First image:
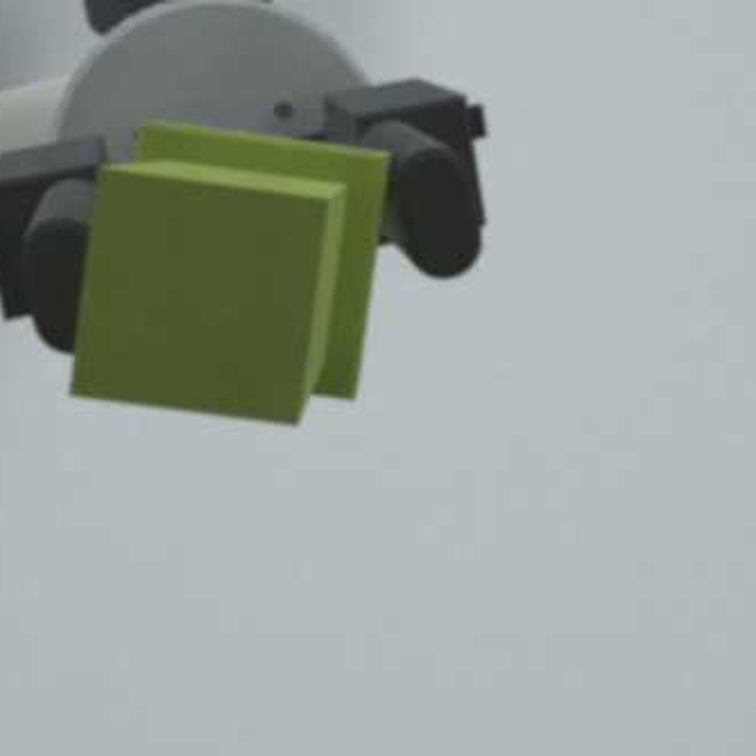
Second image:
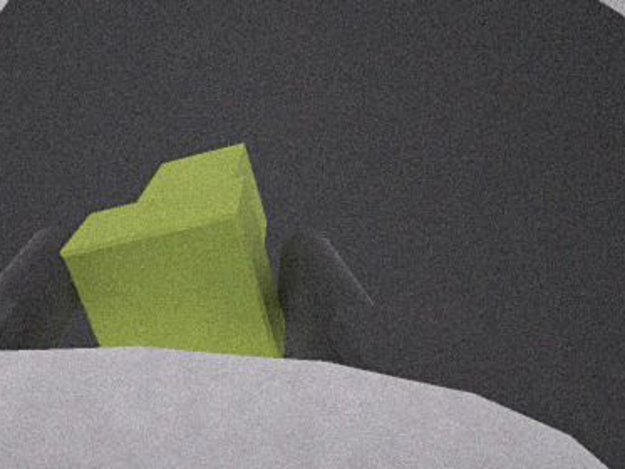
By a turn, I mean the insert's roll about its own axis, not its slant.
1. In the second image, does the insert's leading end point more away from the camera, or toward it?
away

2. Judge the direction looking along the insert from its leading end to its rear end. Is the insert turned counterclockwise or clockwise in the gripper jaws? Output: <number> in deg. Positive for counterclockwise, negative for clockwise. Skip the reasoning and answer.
-18
